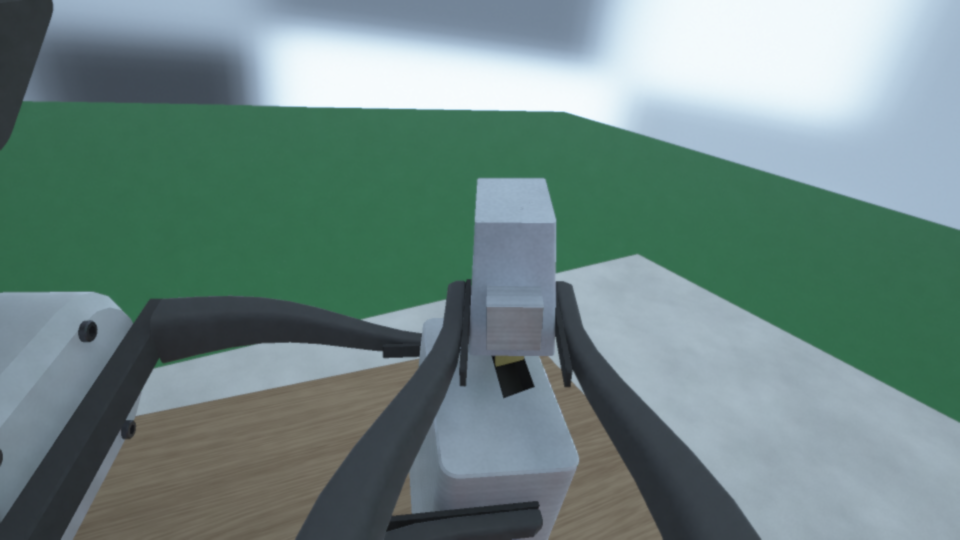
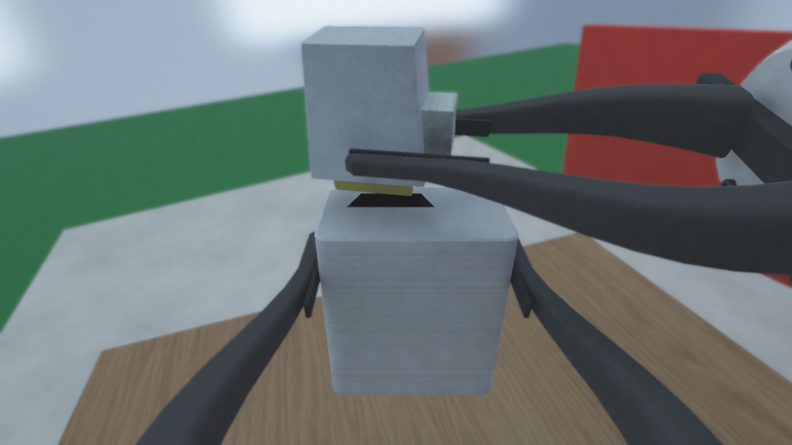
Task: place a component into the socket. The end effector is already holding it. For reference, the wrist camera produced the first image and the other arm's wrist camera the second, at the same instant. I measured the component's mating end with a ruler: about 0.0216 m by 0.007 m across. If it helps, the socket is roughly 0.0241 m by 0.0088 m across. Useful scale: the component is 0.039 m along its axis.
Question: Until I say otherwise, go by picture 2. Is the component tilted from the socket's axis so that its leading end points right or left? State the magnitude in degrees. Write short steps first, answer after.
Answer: Leading end at (376, 186)
30 mm back along its center line: (368, 76)
If it were straight, that would be at (373, 71)
The difference has a component of 4.6 px left
At about 4.27 px/mm, that's 4.6 / 4.27 = 1.1 mm
Its rear end leans asin(1.1 / 30) = 2° that way, so its leading end points right
Answer: Right, 2 deg

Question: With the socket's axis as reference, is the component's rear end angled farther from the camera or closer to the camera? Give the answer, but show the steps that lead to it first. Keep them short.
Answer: If it were straight, the component would be seen about 65° from end-on
It's seen about 57° from end-on
Its rear end leans 65 - 57 = 8° closer to the camera, so its leading end points farther from the camera
Answer: Closer

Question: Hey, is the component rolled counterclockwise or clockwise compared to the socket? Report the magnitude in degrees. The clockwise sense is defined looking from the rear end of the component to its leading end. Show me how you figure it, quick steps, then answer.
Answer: Across its leading end, its midline runs from (342, 183) to (411, 188)
Matched to the socket, that would run from (340, 187) to (411, 185)
So it's rolled about 11° clockwise
Answer: Clockwise, 11 deg
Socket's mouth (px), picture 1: (509, 362)
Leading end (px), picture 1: (508, 338)
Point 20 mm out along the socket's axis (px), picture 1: (525, 298)
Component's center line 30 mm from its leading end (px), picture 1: (512, 235)
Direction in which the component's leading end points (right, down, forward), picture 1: [0.01, 0.85, 0.52]
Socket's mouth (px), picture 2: (390, 199)
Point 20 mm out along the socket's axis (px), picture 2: (390, 130)
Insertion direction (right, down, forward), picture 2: [0.00, 0.87, 0.50]
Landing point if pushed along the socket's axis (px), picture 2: (376, 200)
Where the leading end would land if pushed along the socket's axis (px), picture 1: (505, 351)
